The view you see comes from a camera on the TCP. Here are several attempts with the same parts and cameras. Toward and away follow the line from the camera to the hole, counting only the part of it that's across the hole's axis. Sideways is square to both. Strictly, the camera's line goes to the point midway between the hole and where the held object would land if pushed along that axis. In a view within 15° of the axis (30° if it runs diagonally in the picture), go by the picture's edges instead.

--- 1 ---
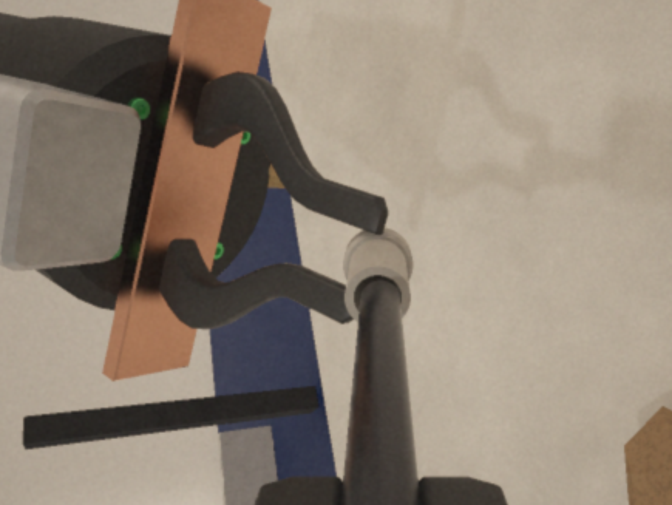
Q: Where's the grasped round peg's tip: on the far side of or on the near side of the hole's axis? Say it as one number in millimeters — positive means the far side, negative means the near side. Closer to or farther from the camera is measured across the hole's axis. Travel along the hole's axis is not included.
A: 0

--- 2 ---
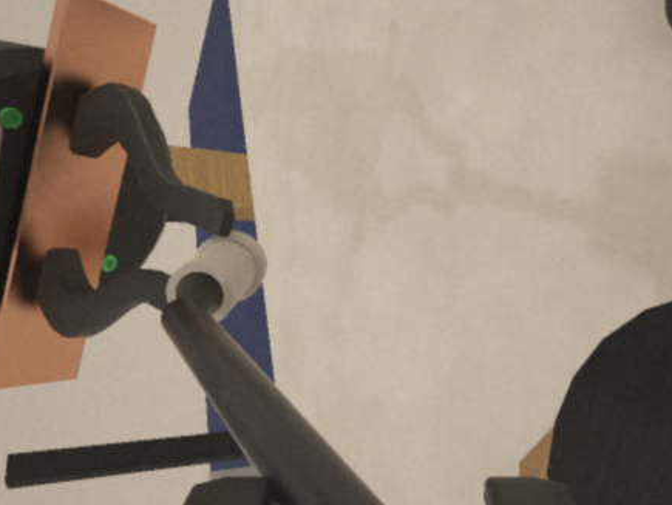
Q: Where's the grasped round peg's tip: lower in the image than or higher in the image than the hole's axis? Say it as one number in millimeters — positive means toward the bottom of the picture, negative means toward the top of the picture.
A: +1

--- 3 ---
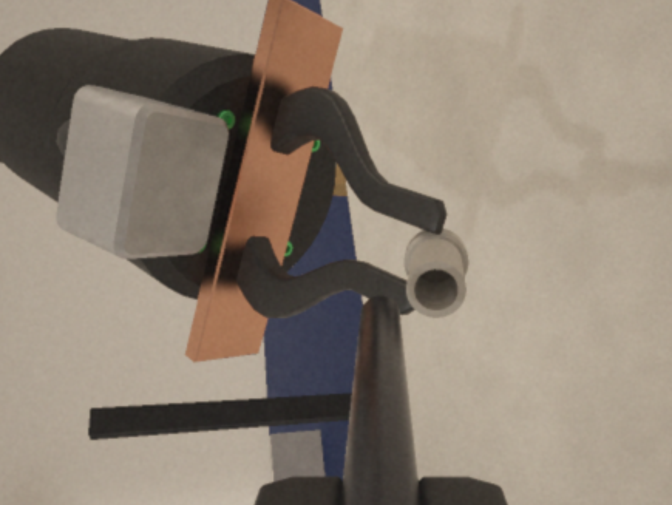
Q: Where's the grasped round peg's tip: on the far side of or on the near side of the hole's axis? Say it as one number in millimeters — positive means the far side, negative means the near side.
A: +2

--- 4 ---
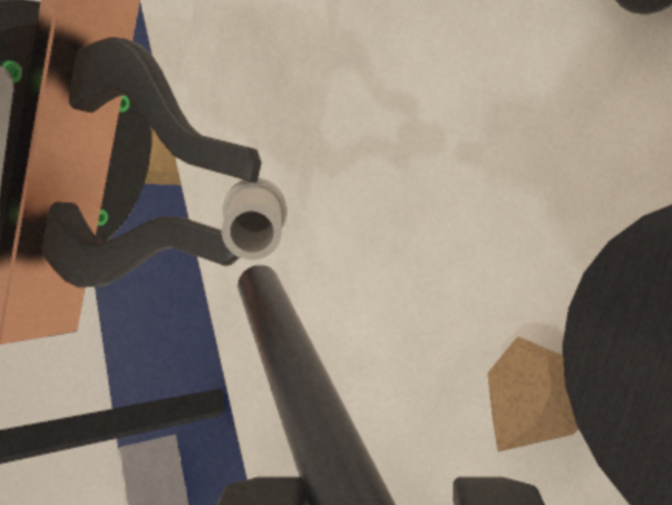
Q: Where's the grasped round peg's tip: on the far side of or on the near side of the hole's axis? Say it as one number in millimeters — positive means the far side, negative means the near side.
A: +4

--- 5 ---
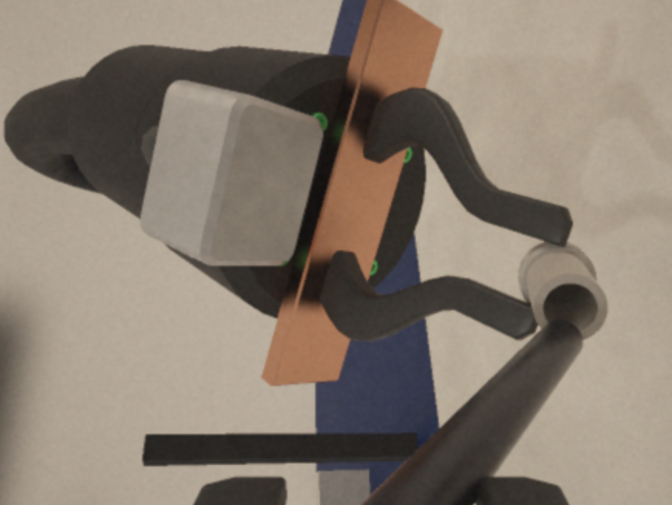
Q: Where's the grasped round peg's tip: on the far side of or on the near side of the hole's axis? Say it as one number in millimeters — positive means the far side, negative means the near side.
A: +4

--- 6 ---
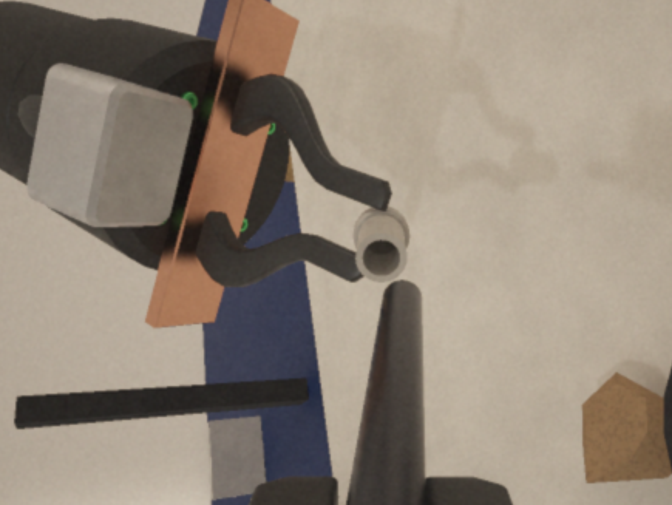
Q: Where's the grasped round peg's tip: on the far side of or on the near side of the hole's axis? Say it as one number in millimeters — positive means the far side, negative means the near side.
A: -1

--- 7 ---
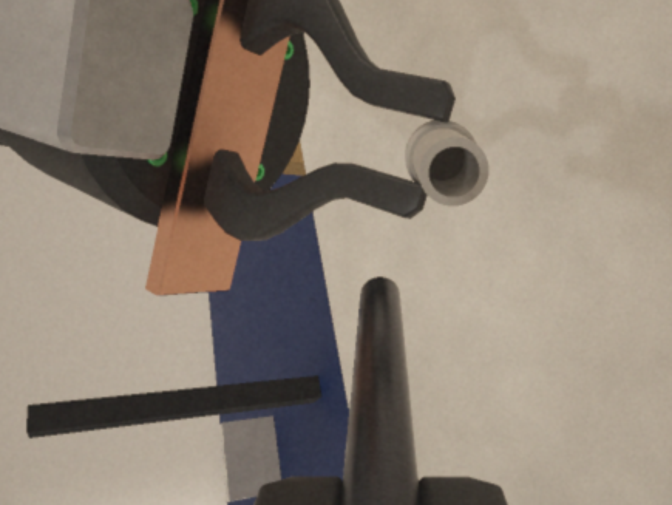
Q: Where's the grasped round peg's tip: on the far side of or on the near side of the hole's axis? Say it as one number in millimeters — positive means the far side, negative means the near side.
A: +17

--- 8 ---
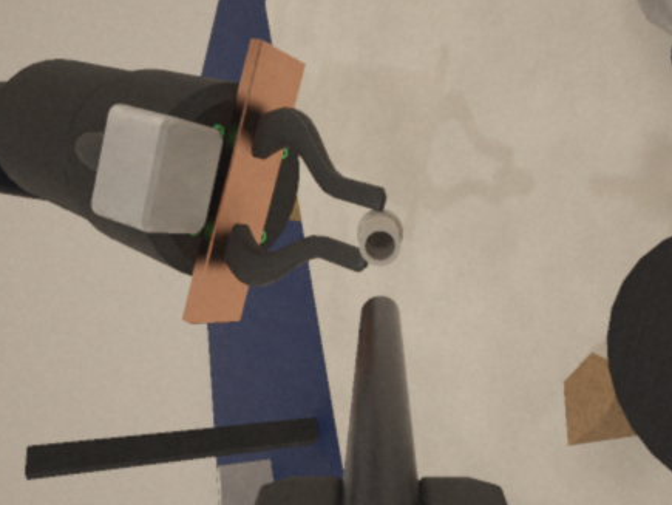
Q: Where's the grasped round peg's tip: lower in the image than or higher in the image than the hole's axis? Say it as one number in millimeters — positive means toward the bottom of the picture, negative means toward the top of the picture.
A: 0
